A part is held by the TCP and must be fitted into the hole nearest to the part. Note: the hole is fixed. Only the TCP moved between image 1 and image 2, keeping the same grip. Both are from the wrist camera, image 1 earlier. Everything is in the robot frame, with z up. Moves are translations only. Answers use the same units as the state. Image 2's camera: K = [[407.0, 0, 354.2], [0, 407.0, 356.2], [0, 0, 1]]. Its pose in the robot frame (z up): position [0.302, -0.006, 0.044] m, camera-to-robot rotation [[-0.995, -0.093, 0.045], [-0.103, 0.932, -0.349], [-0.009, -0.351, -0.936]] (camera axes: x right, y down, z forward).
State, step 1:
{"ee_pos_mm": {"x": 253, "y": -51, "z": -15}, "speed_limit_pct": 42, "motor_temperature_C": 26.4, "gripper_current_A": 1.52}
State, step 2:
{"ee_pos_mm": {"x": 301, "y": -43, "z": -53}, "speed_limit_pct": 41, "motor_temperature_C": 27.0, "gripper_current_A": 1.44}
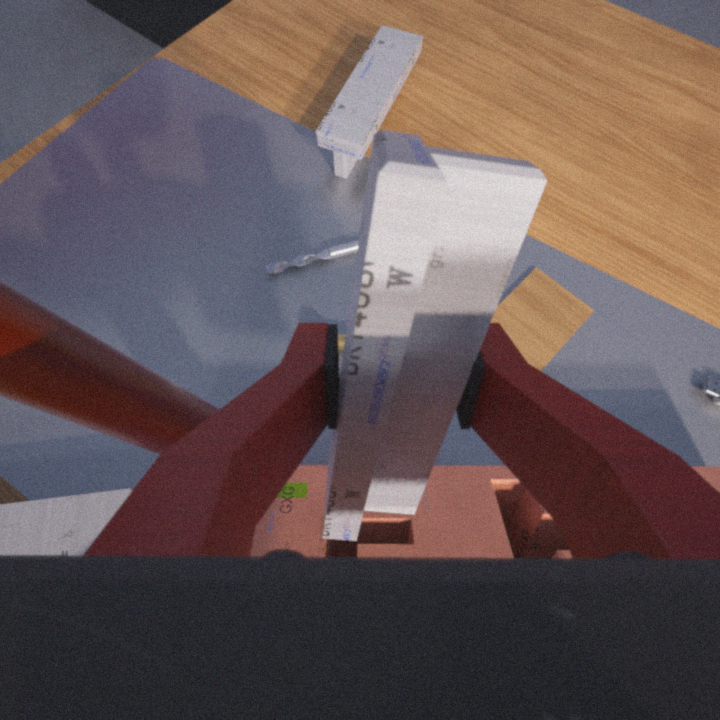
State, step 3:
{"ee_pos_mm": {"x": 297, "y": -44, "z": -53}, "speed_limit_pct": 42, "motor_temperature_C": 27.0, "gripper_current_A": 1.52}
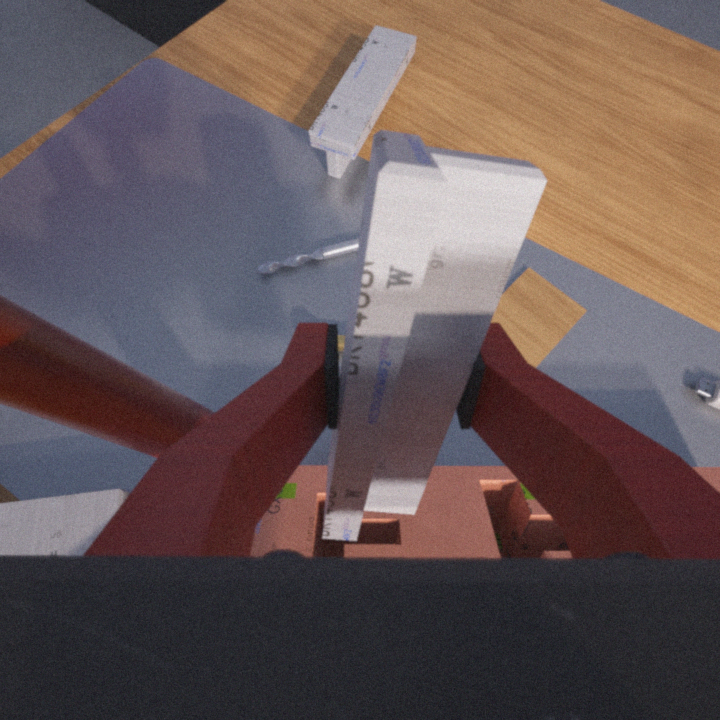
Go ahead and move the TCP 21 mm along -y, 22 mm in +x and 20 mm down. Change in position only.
{"x": 22, "y": -21, "z": -20}
